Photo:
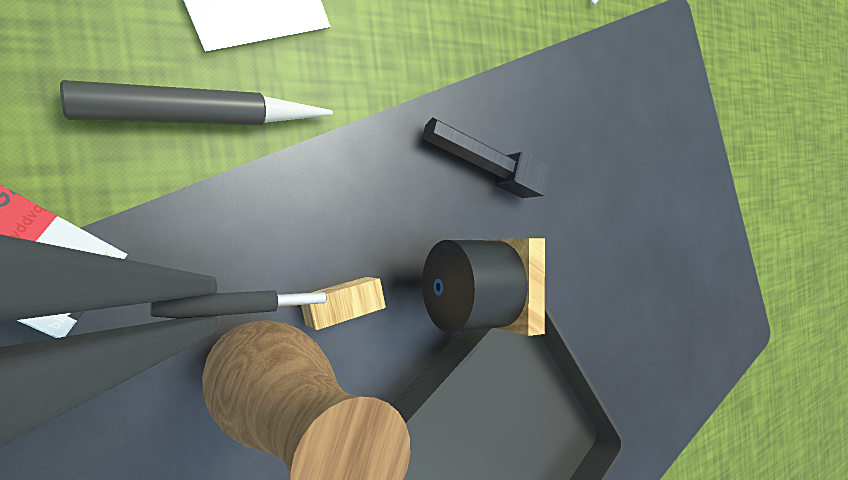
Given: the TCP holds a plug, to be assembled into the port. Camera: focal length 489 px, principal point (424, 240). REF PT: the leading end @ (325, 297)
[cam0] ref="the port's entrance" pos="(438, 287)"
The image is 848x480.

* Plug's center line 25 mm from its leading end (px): (253, 302)
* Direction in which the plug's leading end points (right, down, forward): [0.83, 0.01, 0.56]
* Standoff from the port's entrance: 67 mm
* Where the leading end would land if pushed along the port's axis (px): (475, 289)
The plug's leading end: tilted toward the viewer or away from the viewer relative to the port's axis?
Away
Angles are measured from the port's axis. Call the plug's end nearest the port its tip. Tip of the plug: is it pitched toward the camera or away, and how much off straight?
Away, 2°
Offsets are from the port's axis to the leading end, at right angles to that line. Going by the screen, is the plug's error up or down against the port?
The error is down on the screen.
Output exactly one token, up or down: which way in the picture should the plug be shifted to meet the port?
up
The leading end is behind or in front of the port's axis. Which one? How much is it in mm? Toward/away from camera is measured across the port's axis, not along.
29 mm in front
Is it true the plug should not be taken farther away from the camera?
No
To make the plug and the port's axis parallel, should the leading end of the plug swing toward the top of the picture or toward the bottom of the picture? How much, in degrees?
1° down
